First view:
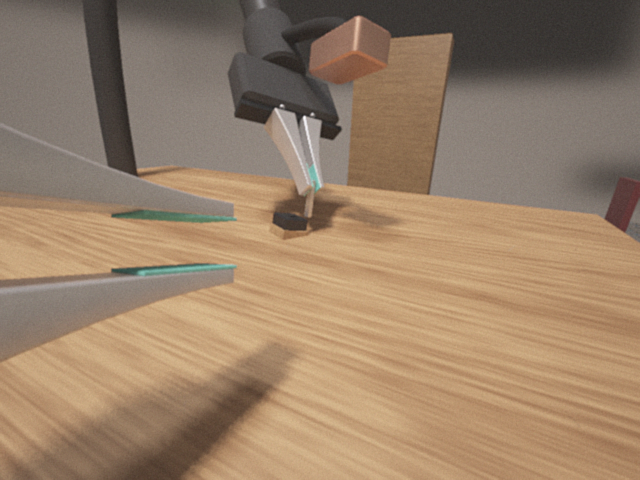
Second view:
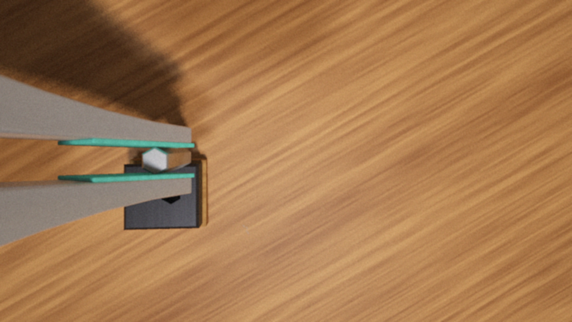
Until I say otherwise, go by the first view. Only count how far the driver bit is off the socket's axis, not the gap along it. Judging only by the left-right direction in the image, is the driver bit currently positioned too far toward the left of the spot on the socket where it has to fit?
No

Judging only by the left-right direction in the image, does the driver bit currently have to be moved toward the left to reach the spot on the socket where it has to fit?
Yes

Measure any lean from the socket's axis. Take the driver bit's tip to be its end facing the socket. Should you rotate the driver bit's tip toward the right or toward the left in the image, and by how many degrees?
Toward the left, 2°

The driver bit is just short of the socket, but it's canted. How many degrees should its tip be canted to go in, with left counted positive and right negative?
+2°

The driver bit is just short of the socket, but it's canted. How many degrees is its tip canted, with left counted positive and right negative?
-2°

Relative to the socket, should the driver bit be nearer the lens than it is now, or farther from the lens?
Nearer
